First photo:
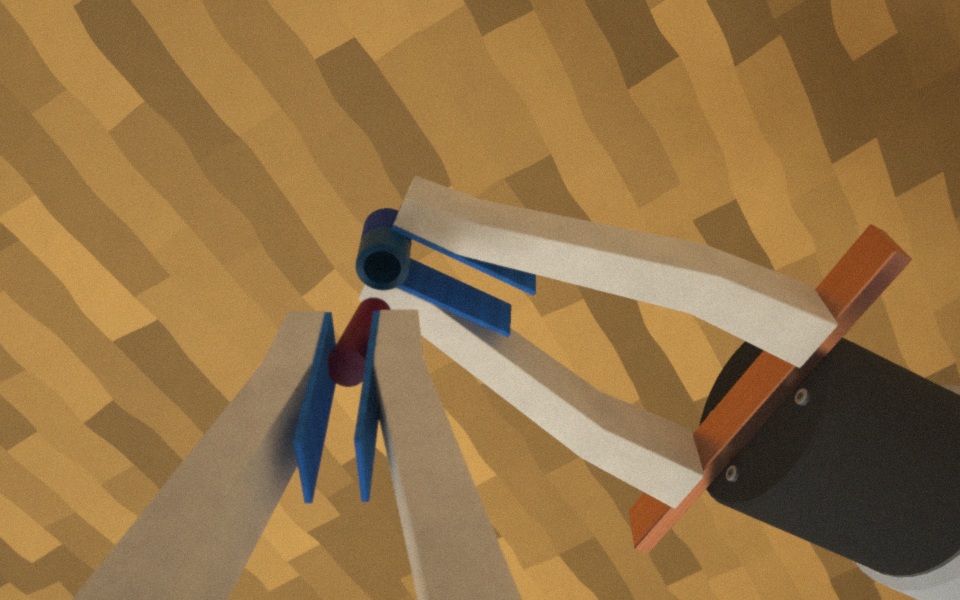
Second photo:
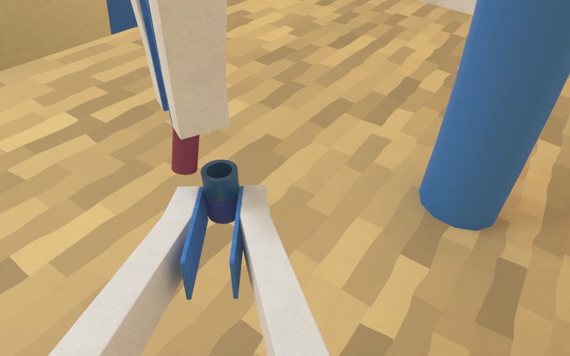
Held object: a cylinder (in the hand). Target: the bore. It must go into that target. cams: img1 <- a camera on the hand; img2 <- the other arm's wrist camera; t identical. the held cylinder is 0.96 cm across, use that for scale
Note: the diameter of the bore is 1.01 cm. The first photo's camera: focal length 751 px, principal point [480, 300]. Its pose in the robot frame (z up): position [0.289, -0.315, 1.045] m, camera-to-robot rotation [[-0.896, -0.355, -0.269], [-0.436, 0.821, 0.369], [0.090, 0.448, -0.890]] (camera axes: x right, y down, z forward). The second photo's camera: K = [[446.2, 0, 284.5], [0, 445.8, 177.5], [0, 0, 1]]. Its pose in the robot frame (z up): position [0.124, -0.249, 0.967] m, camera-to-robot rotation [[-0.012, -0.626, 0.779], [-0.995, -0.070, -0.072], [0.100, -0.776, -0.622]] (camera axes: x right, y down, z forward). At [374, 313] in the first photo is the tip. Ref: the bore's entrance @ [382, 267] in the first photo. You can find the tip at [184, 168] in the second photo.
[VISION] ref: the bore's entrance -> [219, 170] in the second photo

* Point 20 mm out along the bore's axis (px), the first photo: [375, 308]
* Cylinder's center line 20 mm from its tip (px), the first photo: [360, 341]
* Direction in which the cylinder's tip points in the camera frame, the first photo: [0.05, -0.33, 0.94]
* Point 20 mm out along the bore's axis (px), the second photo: [213, 126]
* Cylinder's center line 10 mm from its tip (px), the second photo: [185, 144]
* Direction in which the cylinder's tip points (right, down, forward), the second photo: [-0.15, 0.87, 0.47]
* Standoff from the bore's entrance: 3.4 mm
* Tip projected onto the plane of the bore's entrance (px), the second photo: [185, 175]
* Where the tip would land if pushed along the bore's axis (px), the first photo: [375, 307]

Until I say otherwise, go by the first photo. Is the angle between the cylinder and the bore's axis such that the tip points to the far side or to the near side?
Far side

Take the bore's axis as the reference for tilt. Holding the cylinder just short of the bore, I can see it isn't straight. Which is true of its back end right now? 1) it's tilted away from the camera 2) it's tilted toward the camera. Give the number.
2

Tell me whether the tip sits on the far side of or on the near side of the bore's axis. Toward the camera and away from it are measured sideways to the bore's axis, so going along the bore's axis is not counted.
Far side

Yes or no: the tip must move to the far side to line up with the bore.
No

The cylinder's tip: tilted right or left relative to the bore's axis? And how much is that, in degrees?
Right, 7°

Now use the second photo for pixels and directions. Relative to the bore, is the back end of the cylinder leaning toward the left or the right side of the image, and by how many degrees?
Toward the right side, 11 degrees

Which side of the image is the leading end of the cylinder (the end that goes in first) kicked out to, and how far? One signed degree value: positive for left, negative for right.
11°

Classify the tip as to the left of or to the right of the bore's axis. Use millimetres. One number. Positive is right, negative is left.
-12.9

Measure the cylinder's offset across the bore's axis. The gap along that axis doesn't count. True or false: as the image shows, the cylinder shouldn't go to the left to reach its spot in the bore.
True
